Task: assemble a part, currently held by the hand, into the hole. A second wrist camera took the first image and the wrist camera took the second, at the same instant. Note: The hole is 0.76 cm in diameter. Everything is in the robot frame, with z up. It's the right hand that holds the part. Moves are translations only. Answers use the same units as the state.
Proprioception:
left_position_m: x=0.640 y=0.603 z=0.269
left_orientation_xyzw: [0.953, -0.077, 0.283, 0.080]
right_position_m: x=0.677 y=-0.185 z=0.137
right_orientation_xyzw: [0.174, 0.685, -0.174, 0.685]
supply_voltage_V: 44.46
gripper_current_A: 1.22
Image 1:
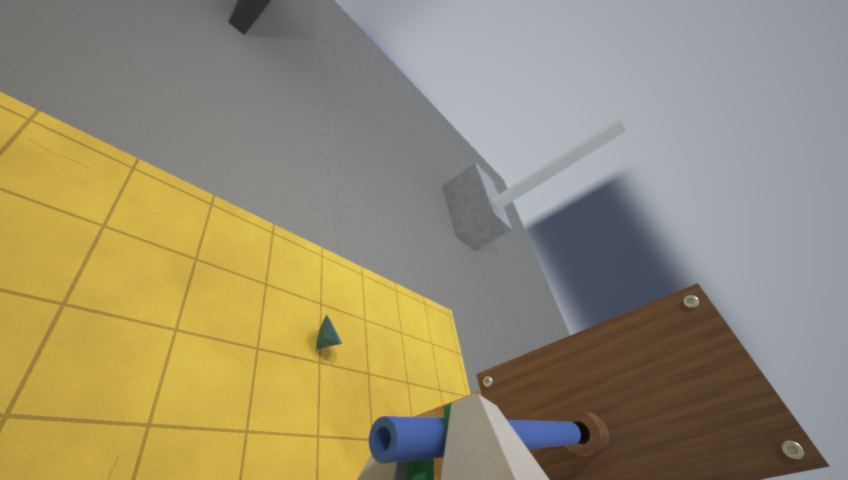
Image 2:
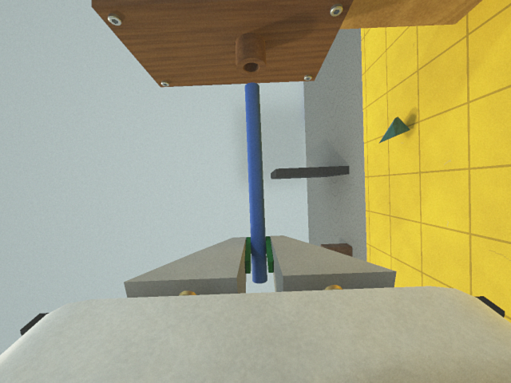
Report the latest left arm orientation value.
[0.953, -0.077, 0.283, 0.080]

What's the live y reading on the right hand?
-0.185 m
